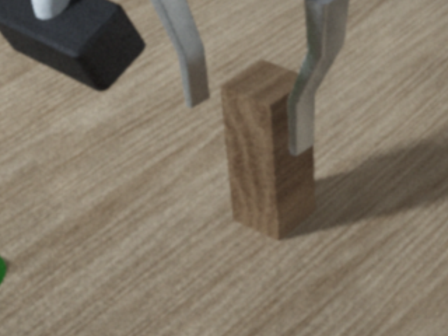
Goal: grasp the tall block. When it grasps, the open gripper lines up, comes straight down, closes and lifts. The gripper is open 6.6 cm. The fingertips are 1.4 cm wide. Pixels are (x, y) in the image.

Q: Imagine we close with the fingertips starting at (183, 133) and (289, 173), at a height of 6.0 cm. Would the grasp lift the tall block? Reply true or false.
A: false
